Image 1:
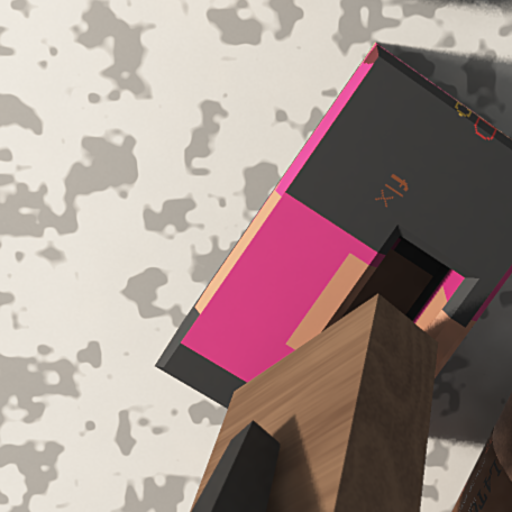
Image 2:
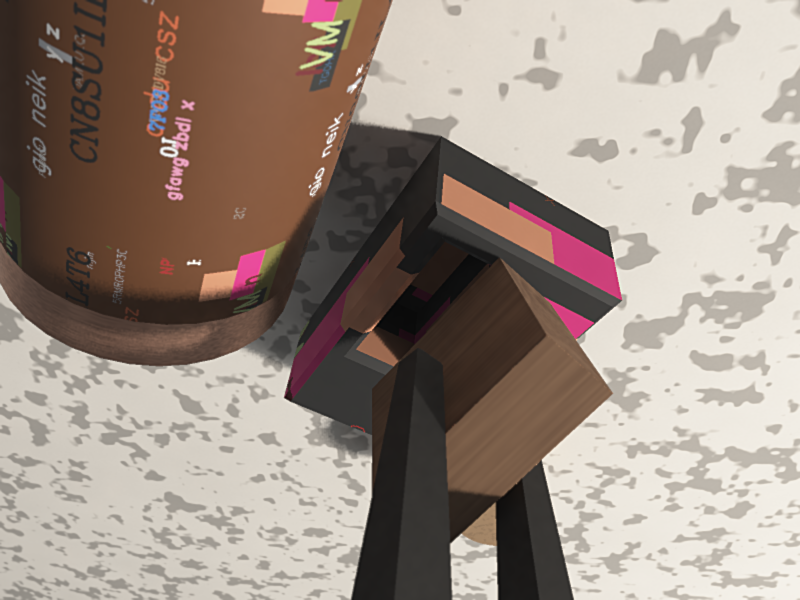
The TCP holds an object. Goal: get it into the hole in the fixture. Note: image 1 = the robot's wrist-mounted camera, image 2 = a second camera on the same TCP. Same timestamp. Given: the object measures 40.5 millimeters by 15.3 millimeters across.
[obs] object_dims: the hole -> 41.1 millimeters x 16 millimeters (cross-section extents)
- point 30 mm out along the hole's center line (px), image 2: (416, 426)
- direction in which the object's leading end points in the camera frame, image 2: [-0.04, -0.33, 0.94]
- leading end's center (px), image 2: (459, 346)
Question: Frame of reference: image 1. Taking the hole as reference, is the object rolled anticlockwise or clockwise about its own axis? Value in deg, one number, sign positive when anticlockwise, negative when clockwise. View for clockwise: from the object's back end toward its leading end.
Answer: -12
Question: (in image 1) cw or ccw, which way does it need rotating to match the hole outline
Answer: ccw
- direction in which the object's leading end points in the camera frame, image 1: [0.07, -0.56, 0.83]
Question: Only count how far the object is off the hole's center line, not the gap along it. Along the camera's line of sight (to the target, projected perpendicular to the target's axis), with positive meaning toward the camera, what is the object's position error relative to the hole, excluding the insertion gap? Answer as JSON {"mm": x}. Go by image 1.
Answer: {"mm": -1.6}
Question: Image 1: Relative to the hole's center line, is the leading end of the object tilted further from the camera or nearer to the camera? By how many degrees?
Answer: 24° nearer
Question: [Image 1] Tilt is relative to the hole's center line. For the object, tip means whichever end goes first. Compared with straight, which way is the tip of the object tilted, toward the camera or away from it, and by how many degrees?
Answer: Toward the camera, 24°
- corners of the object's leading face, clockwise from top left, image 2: (499, 257), (549, 302), (422, 428), (371, 388)
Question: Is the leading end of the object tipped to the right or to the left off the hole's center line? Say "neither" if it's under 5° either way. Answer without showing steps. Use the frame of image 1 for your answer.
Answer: right
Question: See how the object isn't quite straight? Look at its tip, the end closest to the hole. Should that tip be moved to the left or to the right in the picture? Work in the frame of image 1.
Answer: Left
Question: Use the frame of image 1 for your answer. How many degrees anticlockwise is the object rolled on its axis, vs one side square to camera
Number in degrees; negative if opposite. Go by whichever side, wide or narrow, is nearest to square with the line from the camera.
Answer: -33
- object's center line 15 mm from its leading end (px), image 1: (316, 432)
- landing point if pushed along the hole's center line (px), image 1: (334, 348)
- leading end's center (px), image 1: (332, 367)
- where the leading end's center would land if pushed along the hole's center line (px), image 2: (460, 316)
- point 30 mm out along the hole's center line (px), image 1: (375, 411)
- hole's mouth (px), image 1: (374, 341)
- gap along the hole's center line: 9.3 mm
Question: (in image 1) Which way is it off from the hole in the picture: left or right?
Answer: Left
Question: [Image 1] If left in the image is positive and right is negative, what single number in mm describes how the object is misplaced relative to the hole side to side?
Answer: +7.9 mm
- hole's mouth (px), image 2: (426, 320)
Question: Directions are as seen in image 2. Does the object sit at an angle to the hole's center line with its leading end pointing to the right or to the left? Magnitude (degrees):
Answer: 7° left
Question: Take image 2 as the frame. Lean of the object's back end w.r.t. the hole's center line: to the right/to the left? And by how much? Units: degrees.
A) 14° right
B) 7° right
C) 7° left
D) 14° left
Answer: B
